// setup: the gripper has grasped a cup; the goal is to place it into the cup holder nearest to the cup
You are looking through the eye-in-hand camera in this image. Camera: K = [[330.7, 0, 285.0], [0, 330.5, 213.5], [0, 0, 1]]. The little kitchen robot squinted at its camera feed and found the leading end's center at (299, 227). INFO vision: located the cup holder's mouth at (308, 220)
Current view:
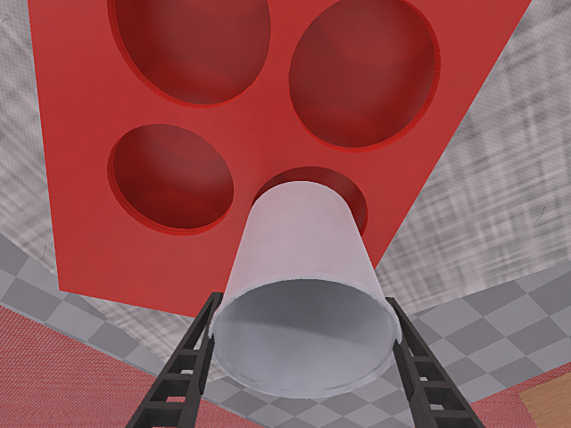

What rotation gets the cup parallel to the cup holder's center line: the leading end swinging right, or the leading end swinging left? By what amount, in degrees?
0°
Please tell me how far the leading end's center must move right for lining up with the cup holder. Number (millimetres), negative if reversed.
5
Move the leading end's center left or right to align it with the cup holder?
right
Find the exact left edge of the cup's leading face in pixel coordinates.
(248, 230)
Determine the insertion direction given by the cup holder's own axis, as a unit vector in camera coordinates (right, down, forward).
[0.02, -0.54, 0.84]
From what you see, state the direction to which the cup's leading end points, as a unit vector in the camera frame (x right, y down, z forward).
[0.02, -0.54, 0.84]
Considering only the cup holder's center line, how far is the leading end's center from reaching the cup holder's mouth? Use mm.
6 mm
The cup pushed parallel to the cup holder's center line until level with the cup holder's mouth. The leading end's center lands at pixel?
(299, 221)
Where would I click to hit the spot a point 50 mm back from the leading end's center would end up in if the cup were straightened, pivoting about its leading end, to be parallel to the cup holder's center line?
(302, 302)
